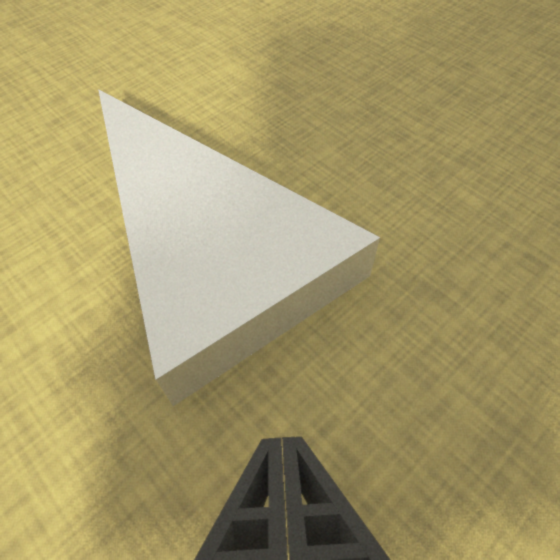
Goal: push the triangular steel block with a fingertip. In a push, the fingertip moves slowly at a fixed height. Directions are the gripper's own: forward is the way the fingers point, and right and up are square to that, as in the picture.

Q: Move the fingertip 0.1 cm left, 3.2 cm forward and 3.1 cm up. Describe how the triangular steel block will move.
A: It slides, and turns counterclockwise by about 5° (seen from above).

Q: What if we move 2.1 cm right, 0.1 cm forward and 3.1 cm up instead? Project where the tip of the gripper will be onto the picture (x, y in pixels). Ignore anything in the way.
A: (372, 320)
